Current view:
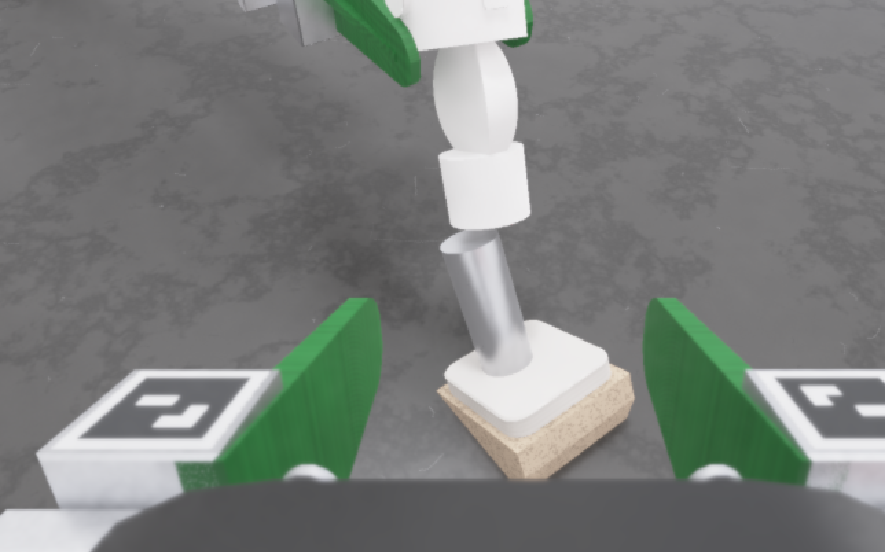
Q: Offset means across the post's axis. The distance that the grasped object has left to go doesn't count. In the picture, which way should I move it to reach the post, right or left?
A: left
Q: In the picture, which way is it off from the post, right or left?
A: right
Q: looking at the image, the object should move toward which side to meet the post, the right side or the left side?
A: the left side
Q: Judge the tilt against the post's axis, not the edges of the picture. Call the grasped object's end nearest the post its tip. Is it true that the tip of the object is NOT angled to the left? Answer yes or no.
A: no
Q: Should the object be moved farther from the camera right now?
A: No
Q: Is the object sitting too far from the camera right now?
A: Yes
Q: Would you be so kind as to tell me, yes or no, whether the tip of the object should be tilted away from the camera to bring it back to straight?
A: Yes
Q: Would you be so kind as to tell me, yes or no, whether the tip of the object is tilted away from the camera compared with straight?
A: No
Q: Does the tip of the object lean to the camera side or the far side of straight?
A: It leans to the camera side, by 3°.
